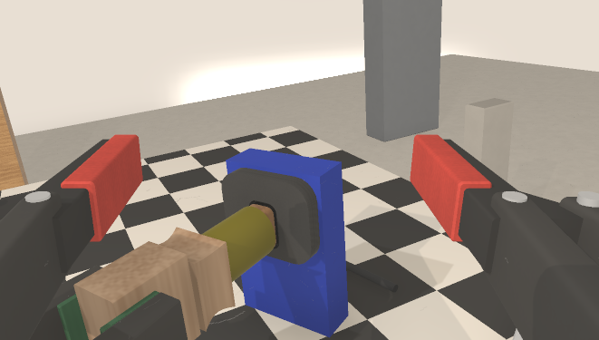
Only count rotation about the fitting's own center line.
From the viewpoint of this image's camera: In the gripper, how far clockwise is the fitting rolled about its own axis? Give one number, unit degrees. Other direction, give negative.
0
